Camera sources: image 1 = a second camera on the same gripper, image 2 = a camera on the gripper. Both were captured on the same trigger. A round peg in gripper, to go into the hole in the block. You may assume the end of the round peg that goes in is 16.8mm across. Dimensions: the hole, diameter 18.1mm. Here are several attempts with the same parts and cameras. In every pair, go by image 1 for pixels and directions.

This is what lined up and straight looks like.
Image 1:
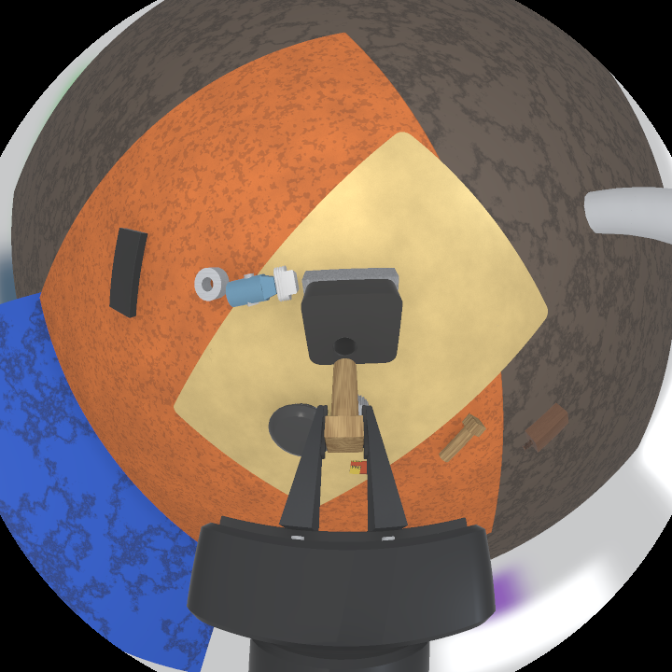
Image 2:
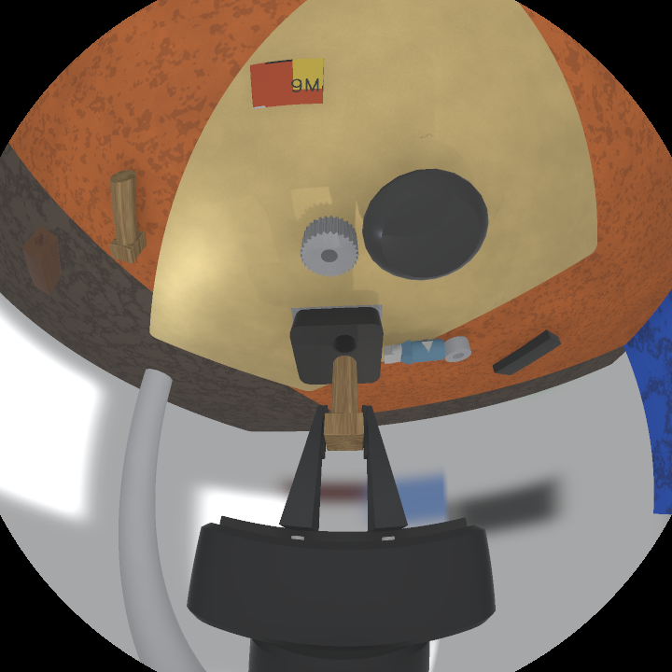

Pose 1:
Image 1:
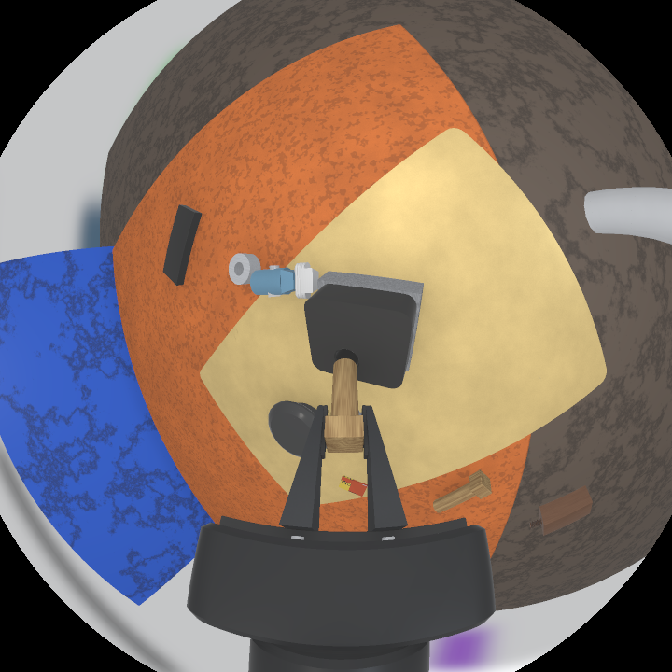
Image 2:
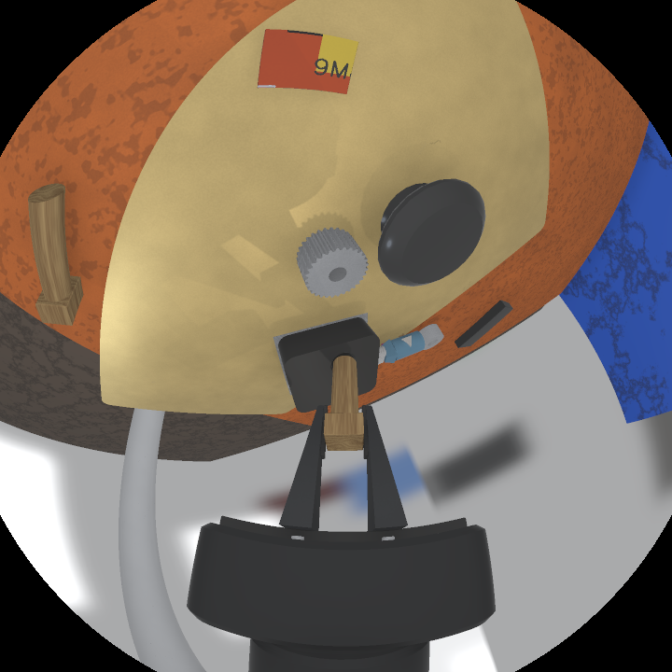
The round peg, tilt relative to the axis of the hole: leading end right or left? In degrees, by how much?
Left, 20 degrees
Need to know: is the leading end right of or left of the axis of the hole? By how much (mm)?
Right, 1.6 mm
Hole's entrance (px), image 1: [346, 359]
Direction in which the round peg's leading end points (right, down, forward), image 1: [0.03, -0.60, 0.80]

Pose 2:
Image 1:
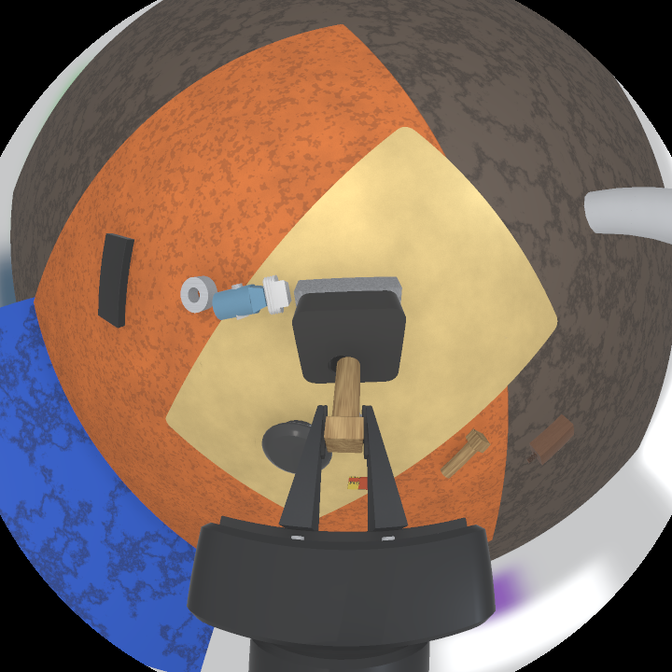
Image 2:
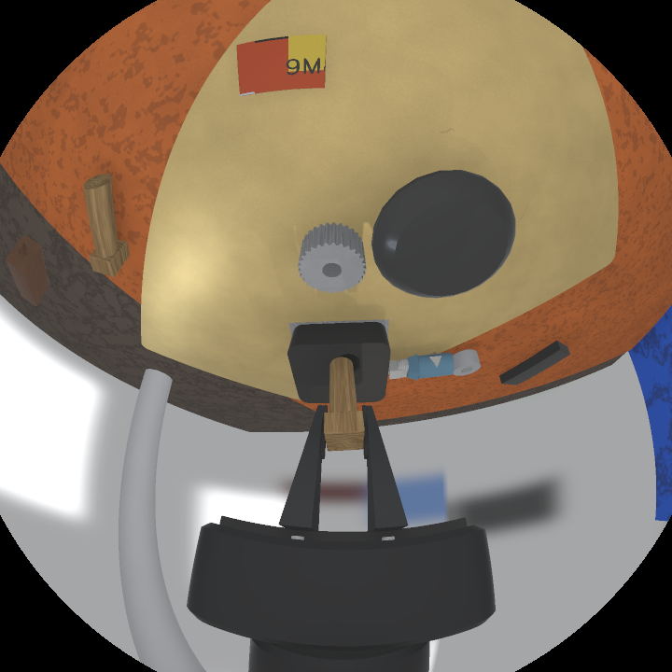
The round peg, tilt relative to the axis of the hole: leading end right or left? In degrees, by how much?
Right, 3 degrees
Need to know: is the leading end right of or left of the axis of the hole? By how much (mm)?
Right, 4.9 mm
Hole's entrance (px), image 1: [341, 365]
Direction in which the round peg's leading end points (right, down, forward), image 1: [0.07, -0.64, 0.77]

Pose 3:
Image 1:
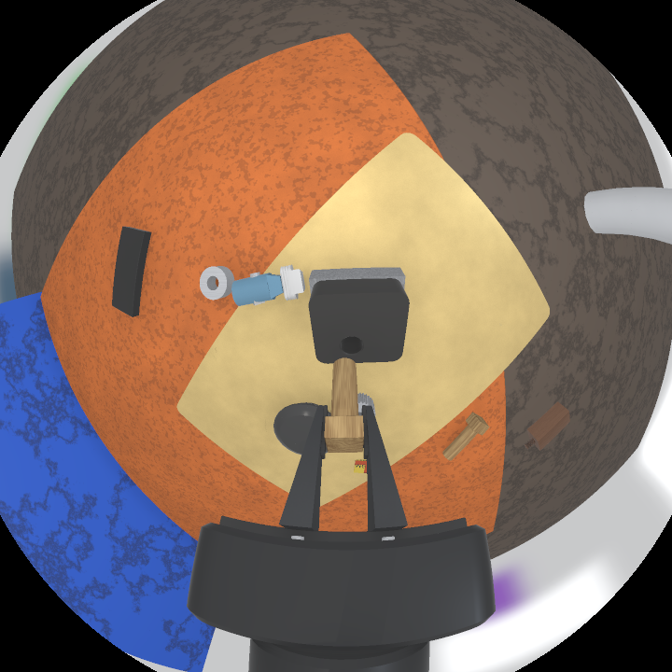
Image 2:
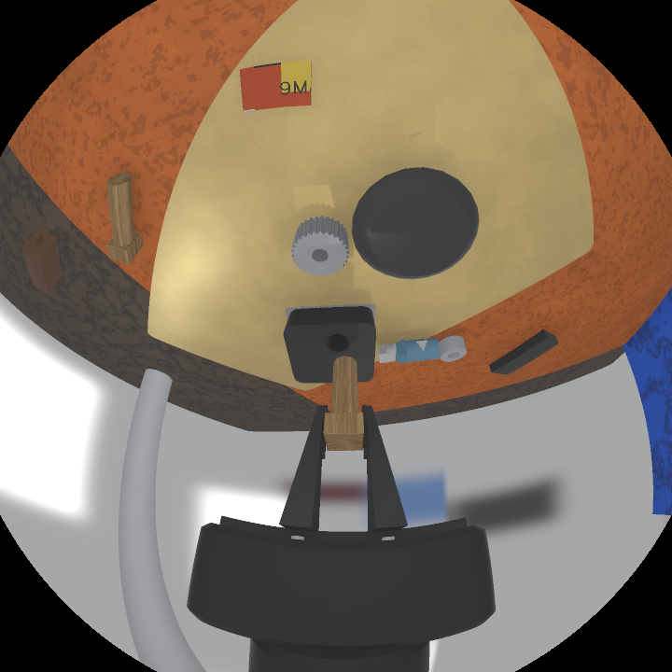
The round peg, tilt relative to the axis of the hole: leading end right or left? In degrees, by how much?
0 degrees
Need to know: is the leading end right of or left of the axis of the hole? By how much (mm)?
Left, 5.6 mm
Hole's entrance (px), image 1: [351, 346]
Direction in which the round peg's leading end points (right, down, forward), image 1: [0.02, -0.61, 0.79]
